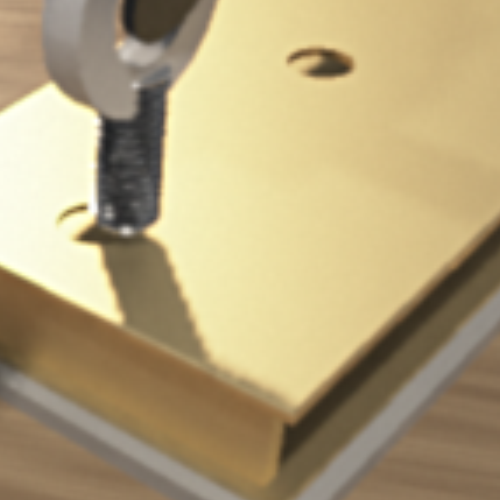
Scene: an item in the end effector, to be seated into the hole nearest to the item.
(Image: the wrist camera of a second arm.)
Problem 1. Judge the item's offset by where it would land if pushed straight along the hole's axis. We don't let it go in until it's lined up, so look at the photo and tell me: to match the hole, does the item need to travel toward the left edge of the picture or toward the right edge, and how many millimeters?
Toward the left edge, 4.4 mm

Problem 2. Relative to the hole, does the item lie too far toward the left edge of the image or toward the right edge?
It lies too far toward the right edge.

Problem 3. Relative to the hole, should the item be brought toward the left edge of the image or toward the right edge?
It should be brought toward the left edge.

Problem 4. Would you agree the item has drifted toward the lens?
Yes

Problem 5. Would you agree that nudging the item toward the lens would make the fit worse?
Yes

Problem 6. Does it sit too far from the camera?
No.
